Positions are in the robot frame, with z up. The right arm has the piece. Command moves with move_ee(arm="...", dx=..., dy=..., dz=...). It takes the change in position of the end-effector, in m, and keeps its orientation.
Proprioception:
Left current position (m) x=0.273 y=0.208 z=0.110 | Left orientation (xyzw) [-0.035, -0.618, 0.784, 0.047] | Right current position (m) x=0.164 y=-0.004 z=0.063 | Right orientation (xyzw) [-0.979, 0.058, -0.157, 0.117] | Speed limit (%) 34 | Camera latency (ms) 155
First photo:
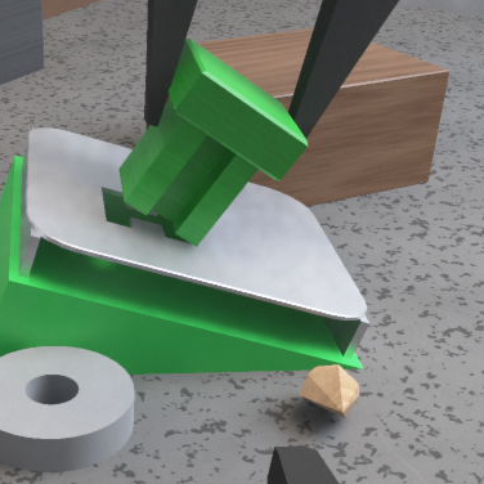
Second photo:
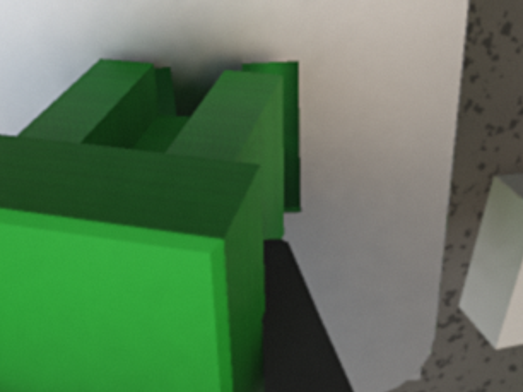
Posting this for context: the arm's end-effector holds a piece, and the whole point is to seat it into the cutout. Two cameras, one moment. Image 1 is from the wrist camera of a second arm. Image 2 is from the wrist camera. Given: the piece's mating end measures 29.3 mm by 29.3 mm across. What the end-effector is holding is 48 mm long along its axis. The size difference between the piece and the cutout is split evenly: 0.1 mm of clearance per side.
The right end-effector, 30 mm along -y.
move_ee(arm="right", dx=0.000, dy=-0.030, dz=0.000)
